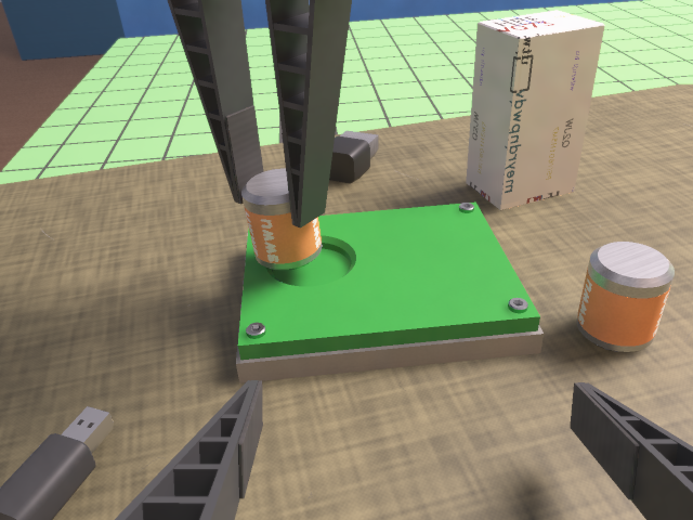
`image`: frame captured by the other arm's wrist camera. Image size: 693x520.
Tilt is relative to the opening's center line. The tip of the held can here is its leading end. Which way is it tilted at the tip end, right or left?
right
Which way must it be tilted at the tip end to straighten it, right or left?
left
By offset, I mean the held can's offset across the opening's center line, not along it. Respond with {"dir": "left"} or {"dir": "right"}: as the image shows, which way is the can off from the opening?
{"dir": "left"}
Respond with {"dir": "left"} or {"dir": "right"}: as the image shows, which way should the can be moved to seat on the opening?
{"dir": "right"}
